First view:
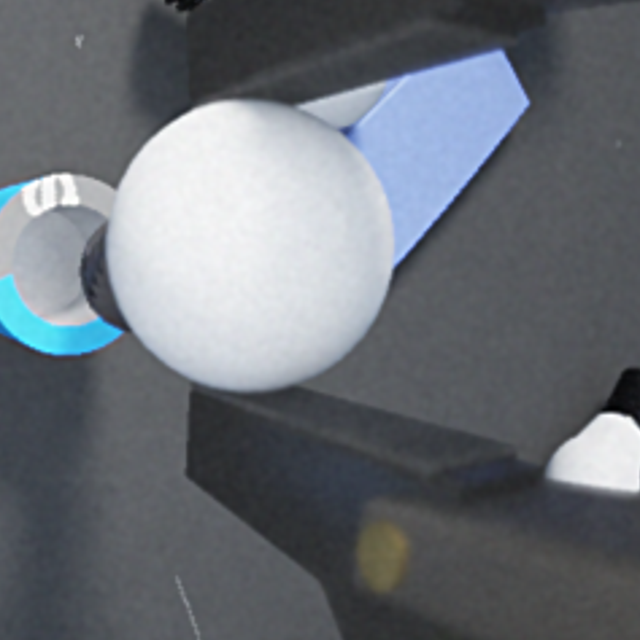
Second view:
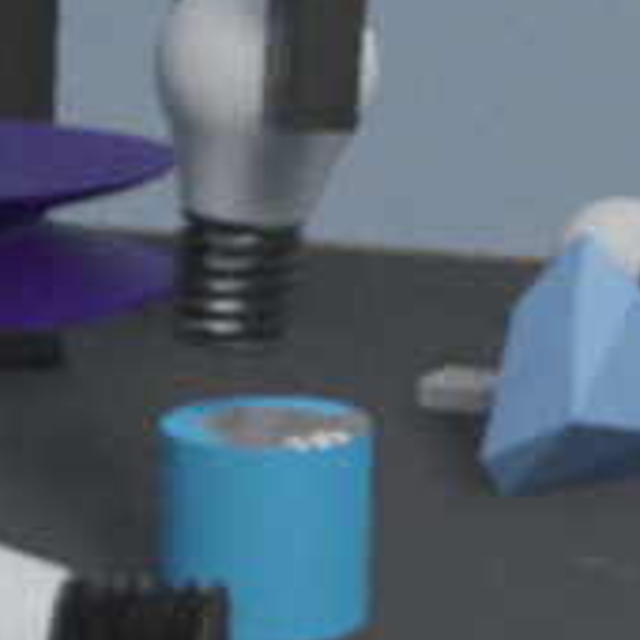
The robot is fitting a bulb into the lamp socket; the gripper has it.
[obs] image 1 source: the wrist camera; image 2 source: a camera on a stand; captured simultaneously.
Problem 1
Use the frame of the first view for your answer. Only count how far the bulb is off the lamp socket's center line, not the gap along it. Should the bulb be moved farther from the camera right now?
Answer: No
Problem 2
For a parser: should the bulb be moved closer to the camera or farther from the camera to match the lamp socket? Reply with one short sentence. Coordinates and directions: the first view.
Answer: It should be moved closer to the camera.
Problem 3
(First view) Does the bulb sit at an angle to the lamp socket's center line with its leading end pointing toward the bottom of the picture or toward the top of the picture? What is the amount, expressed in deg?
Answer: 6° down
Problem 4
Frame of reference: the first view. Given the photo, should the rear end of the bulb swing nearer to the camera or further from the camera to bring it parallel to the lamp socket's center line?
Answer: Further
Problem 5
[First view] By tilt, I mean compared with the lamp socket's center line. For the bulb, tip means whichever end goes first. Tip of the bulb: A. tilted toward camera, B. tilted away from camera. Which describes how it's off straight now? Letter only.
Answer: B
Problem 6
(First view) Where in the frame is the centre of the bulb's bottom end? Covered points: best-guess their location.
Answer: (135, 272)
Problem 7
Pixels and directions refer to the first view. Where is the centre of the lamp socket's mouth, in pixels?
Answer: (70, 264)
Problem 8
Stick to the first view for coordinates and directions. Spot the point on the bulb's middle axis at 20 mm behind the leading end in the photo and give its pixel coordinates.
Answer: (191, 259)
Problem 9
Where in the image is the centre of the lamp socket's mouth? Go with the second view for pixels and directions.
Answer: (267, 422)
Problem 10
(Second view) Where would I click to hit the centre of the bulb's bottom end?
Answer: (226, 335)
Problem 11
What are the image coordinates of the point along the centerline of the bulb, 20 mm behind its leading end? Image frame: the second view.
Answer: (248, 183)
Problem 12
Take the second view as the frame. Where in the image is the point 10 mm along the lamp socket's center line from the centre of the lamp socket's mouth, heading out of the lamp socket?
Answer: (269, 345)
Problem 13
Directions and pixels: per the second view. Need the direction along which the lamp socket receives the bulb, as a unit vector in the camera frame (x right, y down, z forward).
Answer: [-0.02, 1.00, -0.01]
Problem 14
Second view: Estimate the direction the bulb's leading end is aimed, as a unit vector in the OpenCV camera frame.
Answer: [-0.15, 0.99, 0.05]
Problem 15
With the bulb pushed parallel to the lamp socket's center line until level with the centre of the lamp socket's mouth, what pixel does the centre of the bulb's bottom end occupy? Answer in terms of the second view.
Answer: (224, 424)
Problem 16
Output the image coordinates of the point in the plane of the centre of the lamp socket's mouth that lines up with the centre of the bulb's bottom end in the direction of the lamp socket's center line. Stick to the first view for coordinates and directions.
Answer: (105, 270)
